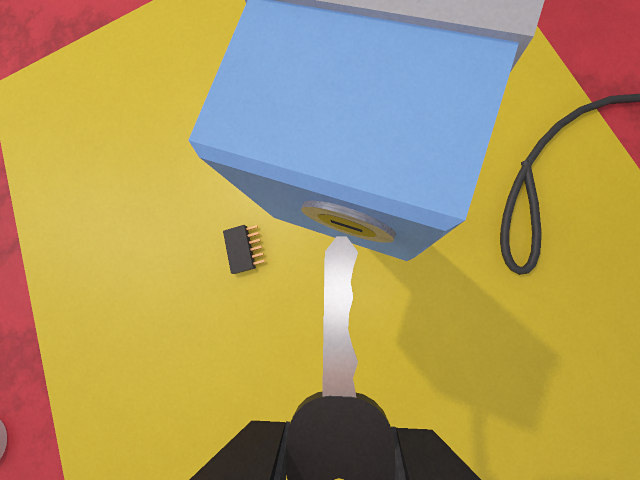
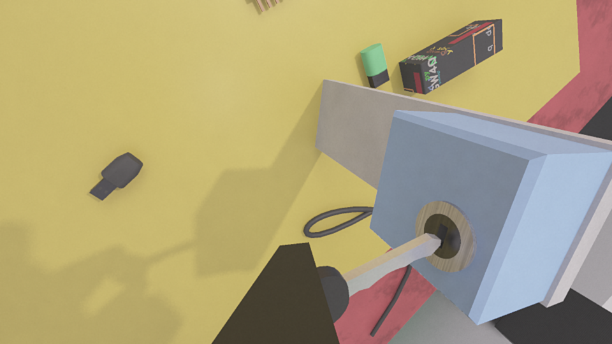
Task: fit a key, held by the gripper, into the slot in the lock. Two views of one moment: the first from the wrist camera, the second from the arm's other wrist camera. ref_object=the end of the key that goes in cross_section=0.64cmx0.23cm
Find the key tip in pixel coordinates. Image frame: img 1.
(341, 237)
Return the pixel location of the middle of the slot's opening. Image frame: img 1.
(346, 225)
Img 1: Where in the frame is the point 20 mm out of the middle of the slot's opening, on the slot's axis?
(313, 322)
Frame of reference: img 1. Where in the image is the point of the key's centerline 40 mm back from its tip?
(339, 463)
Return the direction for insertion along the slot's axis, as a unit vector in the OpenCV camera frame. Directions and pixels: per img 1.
[0.33, -0.94, 0.11]
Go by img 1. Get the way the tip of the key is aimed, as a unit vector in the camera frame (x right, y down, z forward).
[0.02, -0.99, 0.16]
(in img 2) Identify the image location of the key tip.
(437, 239)
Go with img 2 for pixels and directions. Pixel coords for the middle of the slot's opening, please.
(441, 236)
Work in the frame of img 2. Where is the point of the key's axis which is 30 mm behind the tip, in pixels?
(340, 289)
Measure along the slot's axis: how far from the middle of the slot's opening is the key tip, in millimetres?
2.7 mm
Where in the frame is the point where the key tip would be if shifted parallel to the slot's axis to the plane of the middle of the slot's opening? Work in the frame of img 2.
(444, 238)
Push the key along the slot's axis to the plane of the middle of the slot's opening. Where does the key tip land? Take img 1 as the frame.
(346, 224)
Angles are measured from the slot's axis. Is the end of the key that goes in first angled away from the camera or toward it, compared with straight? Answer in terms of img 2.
toward
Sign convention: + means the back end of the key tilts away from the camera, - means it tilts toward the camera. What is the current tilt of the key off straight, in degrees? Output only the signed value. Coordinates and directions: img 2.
+12.5
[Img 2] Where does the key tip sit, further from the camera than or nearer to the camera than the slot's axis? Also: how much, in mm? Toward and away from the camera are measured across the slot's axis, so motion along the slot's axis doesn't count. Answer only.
nearer, 0.9 mm
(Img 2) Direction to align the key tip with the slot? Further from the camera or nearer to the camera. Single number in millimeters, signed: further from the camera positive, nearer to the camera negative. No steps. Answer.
0.9
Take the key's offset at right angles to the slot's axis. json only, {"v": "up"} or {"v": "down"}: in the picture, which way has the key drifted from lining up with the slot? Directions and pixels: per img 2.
{"v": "down"}
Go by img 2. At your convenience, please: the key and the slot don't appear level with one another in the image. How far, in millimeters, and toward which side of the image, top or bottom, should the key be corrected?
Toward the top, 0.8 mm
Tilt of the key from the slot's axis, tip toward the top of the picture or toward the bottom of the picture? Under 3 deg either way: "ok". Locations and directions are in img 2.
up
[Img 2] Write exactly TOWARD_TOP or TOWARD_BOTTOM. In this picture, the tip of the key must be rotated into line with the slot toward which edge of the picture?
TOWARD_BOTTOM
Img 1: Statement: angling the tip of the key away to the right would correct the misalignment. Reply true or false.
true
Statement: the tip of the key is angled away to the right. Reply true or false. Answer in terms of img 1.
false
